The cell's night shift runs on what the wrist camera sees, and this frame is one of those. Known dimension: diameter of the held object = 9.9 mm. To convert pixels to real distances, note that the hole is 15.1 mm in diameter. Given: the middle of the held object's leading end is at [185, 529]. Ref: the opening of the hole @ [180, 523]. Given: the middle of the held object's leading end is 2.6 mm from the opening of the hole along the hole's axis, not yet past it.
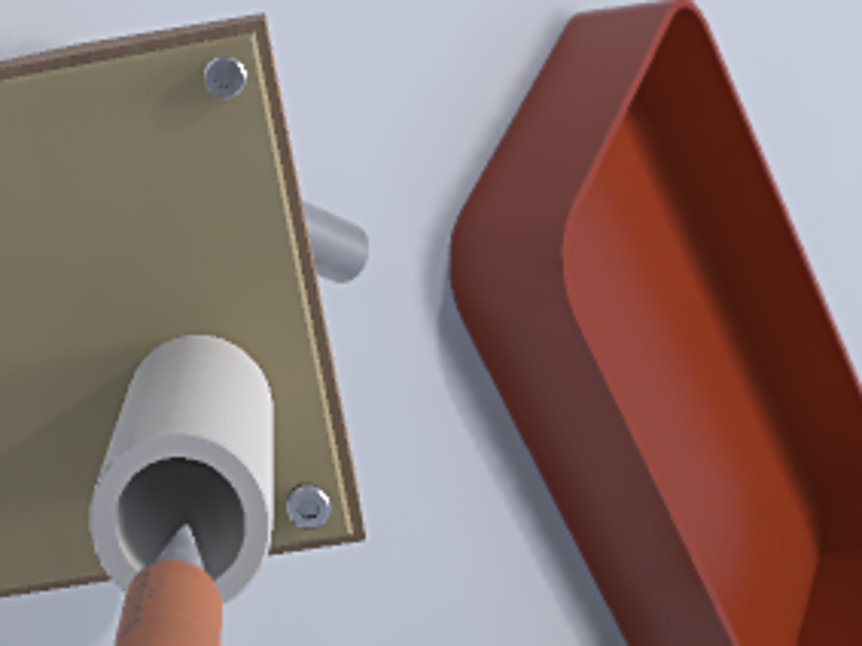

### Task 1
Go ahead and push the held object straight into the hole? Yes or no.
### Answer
Yes. It's lined up and straight, so guide it straight in.

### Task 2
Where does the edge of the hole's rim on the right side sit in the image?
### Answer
[244, 536]

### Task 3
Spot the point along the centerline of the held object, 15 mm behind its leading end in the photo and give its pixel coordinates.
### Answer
[177, 581]

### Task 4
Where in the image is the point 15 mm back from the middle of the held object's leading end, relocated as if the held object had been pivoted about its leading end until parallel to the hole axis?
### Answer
[177, 581]

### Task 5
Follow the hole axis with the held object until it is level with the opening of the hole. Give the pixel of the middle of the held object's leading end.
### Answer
[186, 521]
